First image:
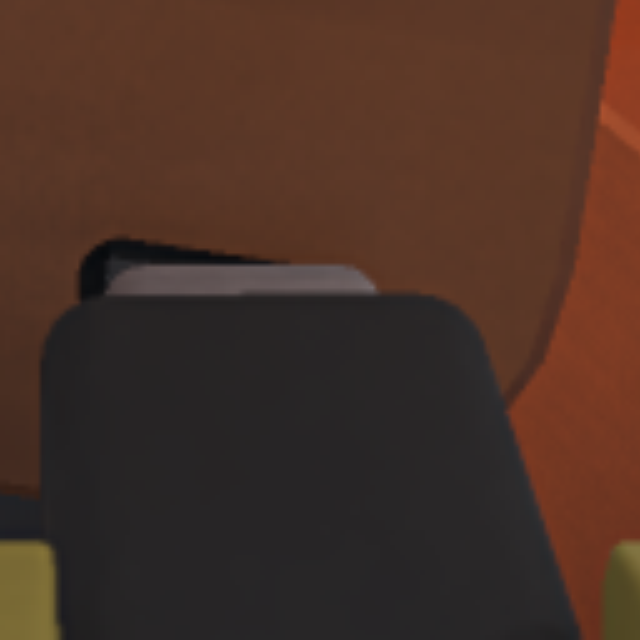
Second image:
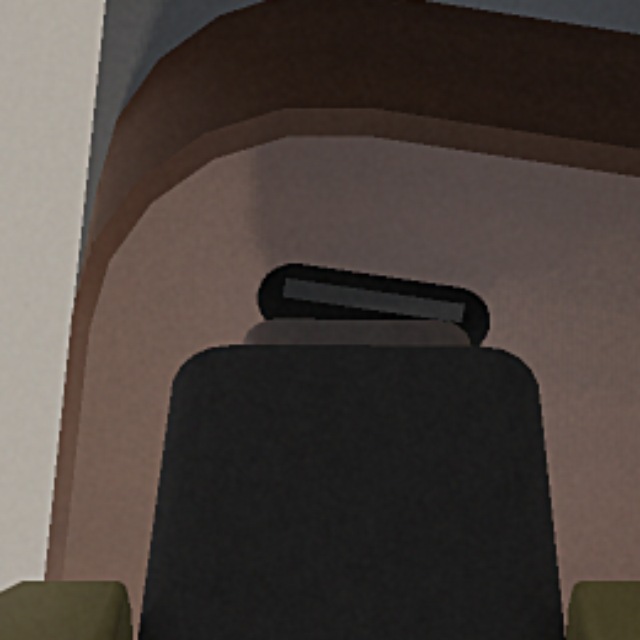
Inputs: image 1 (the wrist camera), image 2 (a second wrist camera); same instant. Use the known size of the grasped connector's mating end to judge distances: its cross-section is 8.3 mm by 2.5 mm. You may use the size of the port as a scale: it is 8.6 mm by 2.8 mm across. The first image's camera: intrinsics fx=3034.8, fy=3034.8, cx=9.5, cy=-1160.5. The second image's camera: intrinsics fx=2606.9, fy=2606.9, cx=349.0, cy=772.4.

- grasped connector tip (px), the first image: [240, 303]
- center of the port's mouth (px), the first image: [215, 298]
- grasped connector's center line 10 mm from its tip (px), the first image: [272, 483]
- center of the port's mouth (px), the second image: [374, 310]
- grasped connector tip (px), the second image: [356, 347]
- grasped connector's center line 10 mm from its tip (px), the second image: [354, 486]
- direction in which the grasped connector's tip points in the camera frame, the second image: [0.01, -0.59, 0.81]
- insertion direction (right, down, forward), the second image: [0.00, -0.59, 0.81]
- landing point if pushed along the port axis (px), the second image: [356, 326]
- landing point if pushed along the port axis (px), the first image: [236, 276]
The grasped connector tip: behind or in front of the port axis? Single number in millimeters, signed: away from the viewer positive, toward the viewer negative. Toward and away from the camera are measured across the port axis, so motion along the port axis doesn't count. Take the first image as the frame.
-1
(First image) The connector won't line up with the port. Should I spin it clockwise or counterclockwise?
Spin it 9° clockwise.
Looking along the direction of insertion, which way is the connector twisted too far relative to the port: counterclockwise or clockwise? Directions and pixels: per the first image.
counterclockwise
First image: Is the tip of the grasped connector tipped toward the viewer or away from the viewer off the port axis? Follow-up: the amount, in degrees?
0 deg
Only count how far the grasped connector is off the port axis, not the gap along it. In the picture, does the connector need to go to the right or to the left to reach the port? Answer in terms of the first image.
It needs to go to the left.
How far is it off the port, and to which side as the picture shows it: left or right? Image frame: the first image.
1 mm to the right
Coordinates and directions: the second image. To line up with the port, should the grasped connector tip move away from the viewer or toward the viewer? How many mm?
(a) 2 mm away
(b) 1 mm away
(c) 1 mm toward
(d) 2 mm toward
c
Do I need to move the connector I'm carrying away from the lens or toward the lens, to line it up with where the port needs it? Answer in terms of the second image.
I need to move it toward the lens.
